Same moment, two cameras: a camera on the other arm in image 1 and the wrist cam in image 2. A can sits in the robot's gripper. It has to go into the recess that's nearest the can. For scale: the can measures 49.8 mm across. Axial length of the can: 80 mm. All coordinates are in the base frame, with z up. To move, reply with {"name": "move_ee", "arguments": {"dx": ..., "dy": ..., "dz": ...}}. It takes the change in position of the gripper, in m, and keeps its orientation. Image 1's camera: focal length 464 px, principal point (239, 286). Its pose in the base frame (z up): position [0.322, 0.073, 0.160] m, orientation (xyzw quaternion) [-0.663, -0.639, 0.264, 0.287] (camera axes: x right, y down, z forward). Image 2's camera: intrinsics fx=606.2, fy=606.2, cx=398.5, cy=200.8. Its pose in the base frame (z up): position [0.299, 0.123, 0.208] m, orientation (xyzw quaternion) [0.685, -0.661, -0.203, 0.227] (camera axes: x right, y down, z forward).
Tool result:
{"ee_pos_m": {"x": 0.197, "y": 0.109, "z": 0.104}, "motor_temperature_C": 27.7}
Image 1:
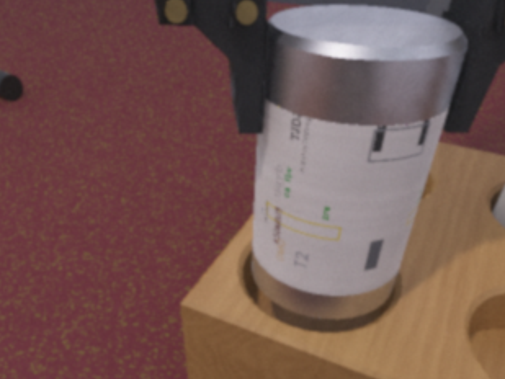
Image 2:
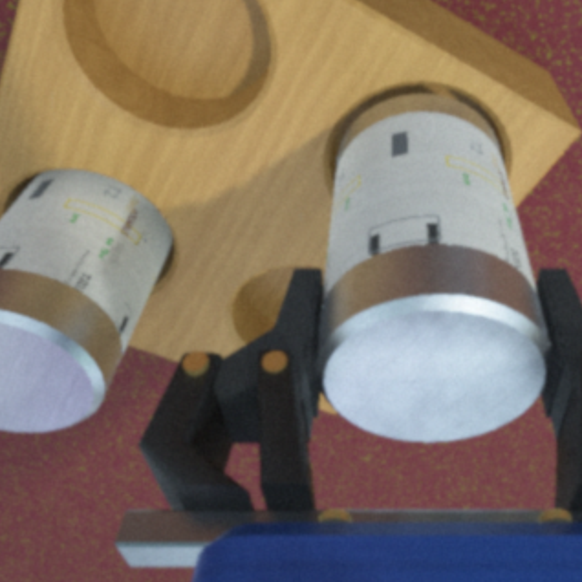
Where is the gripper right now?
{"x": 0.197, "y": 0.109, "z": 0.104}
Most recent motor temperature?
27.7 C
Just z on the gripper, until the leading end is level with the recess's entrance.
{"name": "move_ee", "arguments": {"dx": 0.000, "dy": 0.000, "dz": -0.001}}
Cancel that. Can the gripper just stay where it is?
{"name": "move_ee", "arguments": {"dx": 0.000, "dy": 0.000, "dz": 0.000}}
